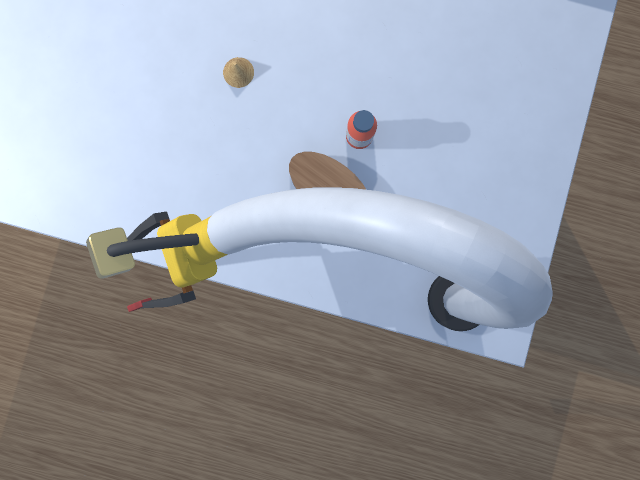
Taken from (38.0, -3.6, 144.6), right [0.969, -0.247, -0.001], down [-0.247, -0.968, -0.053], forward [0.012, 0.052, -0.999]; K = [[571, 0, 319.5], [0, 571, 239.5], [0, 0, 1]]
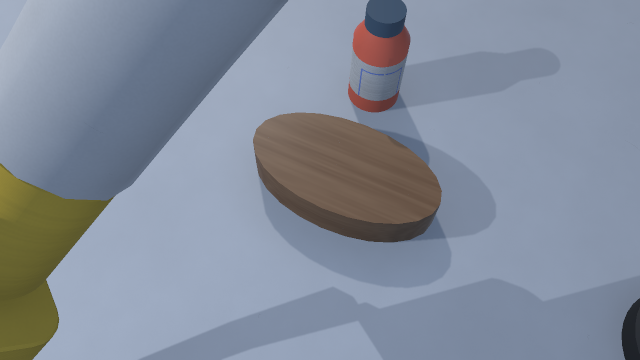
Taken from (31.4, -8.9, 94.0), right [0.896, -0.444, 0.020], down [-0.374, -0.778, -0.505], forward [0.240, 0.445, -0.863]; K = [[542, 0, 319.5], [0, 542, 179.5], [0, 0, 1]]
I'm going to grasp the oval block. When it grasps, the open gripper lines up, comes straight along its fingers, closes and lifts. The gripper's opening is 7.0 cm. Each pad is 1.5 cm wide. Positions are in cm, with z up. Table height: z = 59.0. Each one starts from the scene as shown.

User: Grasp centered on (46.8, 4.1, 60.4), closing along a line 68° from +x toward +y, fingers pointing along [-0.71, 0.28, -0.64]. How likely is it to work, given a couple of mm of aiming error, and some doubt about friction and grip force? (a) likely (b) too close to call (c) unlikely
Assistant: c

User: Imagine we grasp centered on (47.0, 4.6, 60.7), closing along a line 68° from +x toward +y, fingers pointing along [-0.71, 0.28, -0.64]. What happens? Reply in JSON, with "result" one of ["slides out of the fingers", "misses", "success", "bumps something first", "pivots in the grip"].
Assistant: {"result": "slides out of the fingers"}
